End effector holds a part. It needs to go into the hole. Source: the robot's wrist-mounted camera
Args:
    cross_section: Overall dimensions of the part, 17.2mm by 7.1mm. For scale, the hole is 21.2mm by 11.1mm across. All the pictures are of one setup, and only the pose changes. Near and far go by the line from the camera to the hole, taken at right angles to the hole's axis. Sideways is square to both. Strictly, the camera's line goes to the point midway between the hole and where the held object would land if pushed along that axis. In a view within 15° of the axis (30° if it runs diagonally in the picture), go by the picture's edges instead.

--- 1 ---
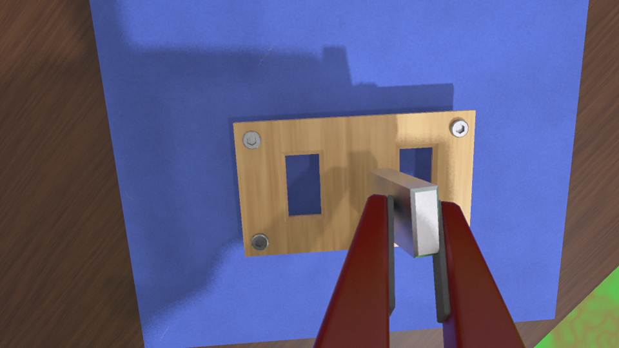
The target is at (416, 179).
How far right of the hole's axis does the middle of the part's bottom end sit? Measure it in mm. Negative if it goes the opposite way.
-15
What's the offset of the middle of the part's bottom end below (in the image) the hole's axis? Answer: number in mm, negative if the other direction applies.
2
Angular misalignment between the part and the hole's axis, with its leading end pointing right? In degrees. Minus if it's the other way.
-7
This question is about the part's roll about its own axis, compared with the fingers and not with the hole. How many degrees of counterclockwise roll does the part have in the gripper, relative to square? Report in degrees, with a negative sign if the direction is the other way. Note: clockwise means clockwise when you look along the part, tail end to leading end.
11
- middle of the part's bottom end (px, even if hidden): (378, 195)
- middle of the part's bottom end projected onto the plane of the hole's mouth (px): (372, 187)
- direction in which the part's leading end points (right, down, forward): [-0.19, -0.14, 0.97]

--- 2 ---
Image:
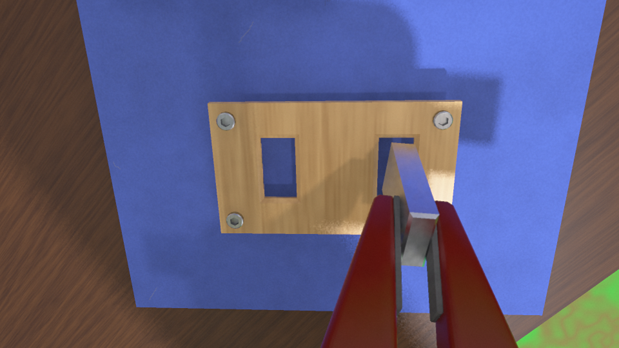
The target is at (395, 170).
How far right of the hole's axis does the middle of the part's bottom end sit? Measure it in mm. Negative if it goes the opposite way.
1
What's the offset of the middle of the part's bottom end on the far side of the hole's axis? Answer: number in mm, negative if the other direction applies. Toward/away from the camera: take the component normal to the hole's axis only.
-3
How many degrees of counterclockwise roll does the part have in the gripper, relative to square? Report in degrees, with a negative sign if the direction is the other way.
0
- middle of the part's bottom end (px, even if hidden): (397, 166)
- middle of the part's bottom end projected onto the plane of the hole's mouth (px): (396, 161)
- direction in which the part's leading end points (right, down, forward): [0.02, -0.54, 0.84]

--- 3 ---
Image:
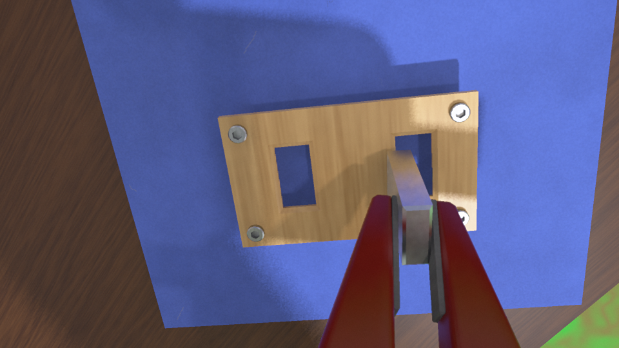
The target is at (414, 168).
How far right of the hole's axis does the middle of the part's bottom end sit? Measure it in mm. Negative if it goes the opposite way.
-6
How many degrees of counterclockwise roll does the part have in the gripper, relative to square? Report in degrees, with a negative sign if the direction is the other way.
9
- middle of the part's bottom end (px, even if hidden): (398, 174)
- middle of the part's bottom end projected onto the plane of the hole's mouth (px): (397, 173)
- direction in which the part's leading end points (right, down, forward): [0.04, -0.43, 0.90]

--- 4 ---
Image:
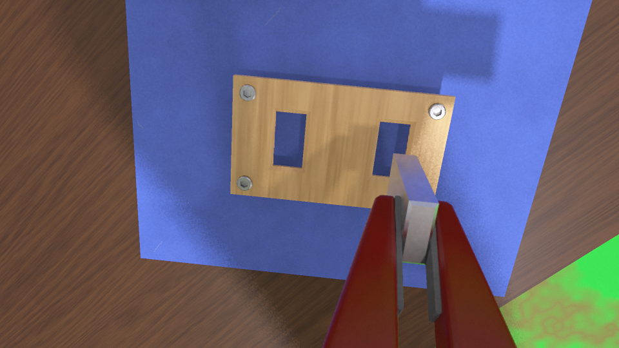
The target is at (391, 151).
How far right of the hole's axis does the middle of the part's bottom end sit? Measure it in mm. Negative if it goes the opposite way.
0
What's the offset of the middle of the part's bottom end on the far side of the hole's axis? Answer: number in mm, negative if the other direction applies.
0
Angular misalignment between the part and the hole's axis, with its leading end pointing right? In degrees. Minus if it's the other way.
0
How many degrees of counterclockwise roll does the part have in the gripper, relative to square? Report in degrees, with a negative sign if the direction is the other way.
0
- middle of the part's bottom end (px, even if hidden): (400, 179)
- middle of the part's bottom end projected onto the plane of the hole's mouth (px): (391, 151)
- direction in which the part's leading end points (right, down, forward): [0.06, -0.37, 0.93]
